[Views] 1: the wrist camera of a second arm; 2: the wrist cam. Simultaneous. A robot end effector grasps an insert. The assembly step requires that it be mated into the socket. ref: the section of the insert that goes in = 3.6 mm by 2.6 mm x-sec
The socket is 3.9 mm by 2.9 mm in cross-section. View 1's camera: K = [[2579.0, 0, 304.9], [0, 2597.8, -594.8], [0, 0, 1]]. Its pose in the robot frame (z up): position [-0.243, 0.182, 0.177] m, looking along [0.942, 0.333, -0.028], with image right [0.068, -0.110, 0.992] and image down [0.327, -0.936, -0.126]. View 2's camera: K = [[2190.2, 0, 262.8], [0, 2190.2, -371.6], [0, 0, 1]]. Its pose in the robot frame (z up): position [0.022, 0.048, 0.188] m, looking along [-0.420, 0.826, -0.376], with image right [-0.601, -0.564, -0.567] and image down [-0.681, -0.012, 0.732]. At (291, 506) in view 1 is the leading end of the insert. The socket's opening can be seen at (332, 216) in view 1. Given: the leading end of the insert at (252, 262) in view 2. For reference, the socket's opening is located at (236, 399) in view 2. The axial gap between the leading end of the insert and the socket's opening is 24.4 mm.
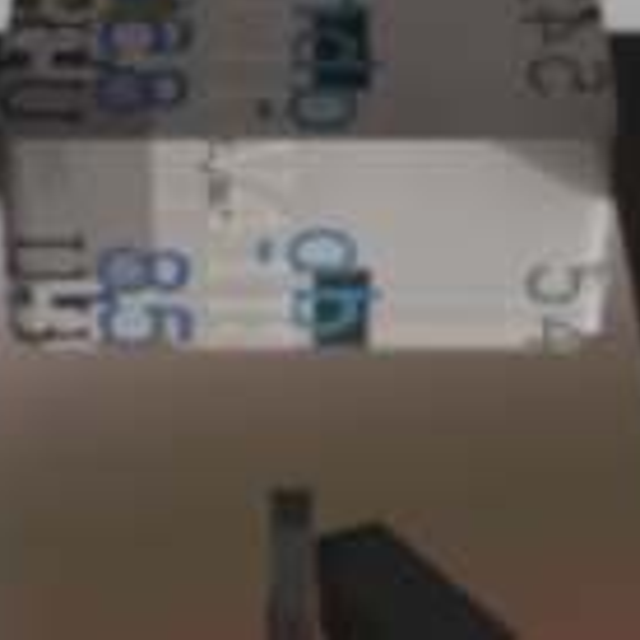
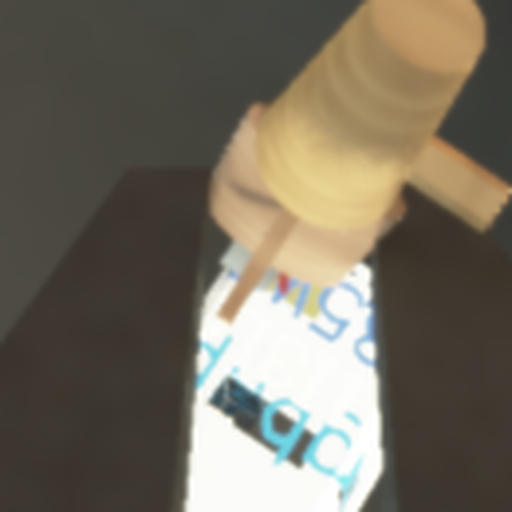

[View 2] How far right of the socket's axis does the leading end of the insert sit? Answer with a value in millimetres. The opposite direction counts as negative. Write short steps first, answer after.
Tip at (252, 262), socket at (236, 399)
Gap along the axis ≈ 24.4 mm
Pushed straight in, it lands at (253, 373)
Its miss has a component of 16.9 px right
Scale that way ≈ 12.94 px/mm
Offset = 16.9 / 12.94 = 1.3 mm
Answer: +1.3

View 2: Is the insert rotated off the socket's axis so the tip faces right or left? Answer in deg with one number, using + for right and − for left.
-9

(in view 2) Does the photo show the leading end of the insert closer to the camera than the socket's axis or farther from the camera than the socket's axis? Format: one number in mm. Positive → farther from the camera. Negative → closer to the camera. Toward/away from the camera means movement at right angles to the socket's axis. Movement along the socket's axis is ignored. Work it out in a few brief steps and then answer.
View 2: tip at (252, 262), socket at (236, 399)
View 1: tip at (291, 506), socket at (332, 216)
Let g be the gap along the axis, d the offset away from view 2's camera, and s the offset to the right in view 2
s ≈ 1.3 mm
In view 2 it looks 8.8 mm out along the axis: 0.28 g + 0.96 d - 0.01 s = 8.8
In view 1 it looks 17.0 mm out along the axis: 0.7 g - 0.39 d + 0.6 s = 17.0
Solving: g = 24.3 mm, d = 2.1 mm
Answer: +2.1

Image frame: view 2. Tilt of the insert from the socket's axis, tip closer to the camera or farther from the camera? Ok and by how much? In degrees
Farther, 7 degrees

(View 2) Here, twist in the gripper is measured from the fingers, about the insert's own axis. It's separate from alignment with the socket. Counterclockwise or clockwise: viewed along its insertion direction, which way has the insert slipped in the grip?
It has slipped clockwise in the grip.

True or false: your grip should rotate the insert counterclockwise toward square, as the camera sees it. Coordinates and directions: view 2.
True
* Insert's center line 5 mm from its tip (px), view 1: (293, 573)
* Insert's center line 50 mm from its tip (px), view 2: (419, 34)
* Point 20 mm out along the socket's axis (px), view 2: (234, 313)
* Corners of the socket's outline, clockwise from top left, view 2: (226, 369), (268, 397), (247, 430), (205, 401)
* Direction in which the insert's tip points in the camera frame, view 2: [-0.17, 0.47, 0.87]
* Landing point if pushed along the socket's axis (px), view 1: (290, 215)

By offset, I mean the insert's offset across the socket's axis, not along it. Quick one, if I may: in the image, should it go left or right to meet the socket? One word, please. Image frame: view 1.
right

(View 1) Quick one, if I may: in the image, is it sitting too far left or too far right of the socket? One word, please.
left
